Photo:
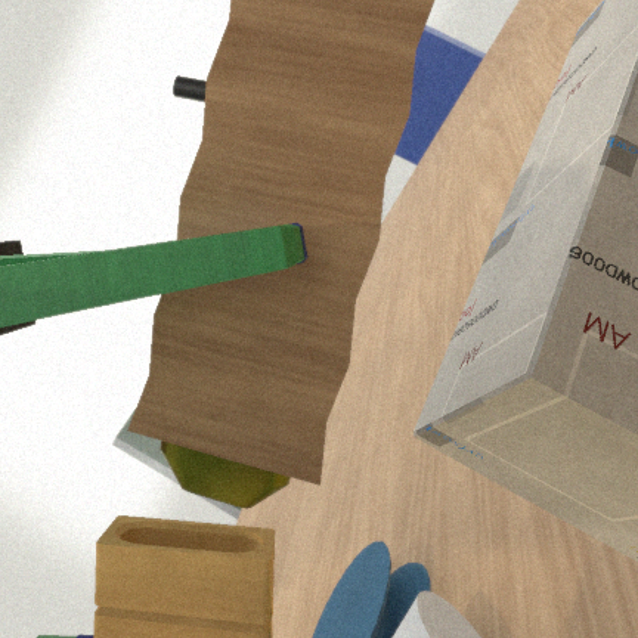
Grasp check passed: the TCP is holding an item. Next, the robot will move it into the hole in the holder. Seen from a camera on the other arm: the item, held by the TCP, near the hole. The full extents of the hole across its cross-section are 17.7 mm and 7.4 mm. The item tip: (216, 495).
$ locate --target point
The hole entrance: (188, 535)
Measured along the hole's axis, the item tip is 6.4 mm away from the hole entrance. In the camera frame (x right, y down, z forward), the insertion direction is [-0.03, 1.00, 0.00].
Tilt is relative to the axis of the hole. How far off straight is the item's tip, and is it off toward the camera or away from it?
3°, away from the camera

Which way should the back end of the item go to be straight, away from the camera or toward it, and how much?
Away from the camera, 3 degrees.

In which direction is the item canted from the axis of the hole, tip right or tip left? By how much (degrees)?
left, 11 degrees

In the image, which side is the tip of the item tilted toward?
Left

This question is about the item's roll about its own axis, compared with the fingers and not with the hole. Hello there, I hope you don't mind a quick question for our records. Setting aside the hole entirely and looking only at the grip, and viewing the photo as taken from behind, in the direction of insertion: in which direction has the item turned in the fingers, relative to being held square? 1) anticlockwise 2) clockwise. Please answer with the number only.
1

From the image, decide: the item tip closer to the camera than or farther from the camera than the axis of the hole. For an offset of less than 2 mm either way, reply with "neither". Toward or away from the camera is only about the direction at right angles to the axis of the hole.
closer

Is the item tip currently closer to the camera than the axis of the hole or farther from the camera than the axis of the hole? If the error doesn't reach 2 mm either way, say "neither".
closer

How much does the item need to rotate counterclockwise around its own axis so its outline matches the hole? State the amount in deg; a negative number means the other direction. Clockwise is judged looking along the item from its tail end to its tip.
+1

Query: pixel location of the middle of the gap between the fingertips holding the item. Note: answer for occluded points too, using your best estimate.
(315, 238)

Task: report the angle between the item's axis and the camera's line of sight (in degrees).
71 degrees

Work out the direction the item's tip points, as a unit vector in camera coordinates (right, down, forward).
[-0.22, 0.97, 0.05]

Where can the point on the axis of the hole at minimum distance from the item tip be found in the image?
(189, 485)

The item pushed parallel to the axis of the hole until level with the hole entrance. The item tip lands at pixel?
(214, 548)
